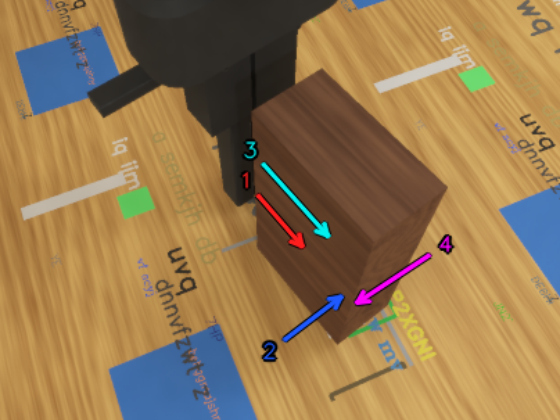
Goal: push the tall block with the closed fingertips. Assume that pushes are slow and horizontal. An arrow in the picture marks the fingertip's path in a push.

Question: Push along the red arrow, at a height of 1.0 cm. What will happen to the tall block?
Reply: It slides along with almost no turn.
